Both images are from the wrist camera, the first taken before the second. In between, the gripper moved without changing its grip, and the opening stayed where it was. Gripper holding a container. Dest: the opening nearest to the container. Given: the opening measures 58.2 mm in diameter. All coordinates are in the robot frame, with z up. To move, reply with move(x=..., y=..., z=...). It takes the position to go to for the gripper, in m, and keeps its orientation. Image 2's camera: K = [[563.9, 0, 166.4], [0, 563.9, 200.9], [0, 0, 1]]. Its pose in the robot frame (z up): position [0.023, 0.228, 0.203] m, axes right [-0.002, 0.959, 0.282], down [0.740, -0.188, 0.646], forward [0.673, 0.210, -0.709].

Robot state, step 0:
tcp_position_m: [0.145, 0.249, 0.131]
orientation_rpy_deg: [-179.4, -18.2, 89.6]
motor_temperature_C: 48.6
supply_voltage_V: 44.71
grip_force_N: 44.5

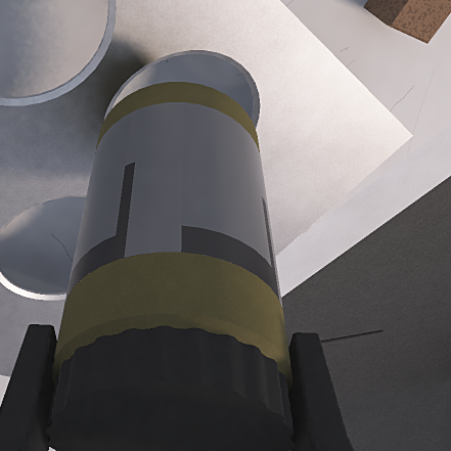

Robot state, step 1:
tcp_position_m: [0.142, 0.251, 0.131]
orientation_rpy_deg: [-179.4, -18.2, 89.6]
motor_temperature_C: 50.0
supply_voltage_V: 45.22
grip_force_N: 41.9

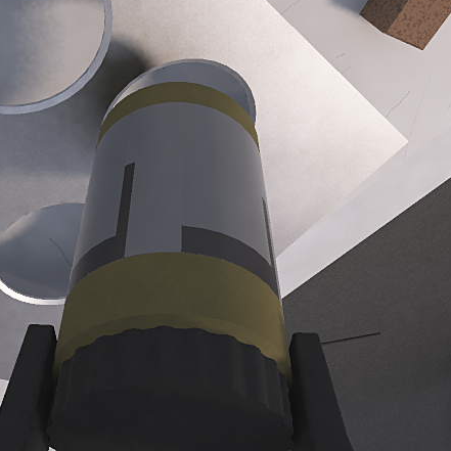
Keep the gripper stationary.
move(x=0.142, y=0.251, z=0.131)
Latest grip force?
41.9 N
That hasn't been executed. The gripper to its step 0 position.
move(x=0.145, y=0.249, z=0.131)
